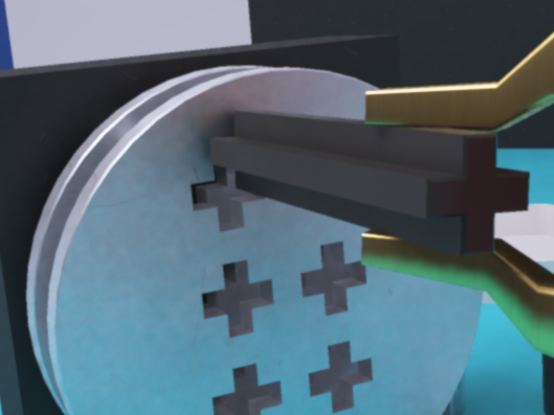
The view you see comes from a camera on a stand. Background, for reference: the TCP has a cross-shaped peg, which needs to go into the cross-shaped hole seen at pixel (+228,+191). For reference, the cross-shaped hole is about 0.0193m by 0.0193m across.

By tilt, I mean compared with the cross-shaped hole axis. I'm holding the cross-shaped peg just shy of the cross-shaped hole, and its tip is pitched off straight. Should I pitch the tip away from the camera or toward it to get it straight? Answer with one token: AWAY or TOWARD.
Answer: TOWARD

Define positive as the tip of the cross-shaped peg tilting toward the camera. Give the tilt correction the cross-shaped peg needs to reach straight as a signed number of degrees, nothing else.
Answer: 2.4

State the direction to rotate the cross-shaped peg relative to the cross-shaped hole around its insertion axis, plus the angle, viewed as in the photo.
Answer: counterclockwise, 5.2°

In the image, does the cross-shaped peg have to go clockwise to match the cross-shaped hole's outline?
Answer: No.

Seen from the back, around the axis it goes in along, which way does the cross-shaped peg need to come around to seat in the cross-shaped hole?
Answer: Counterclockwise

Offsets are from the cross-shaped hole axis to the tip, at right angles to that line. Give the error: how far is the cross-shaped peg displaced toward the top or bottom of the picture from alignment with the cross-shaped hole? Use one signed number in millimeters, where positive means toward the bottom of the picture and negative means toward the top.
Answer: -11.2 mm

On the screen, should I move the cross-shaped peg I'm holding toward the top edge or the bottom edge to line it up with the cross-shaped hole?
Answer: bottom

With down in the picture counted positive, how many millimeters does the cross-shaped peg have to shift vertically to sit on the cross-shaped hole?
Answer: 11.2 mm
